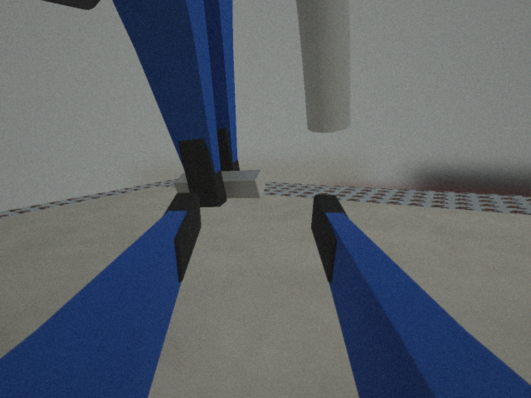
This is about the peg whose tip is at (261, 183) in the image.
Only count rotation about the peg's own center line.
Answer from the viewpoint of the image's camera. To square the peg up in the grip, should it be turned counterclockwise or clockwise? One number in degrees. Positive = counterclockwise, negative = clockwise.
-16
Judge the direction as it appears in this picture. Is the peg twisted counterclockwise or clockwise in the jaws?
counterclockwise
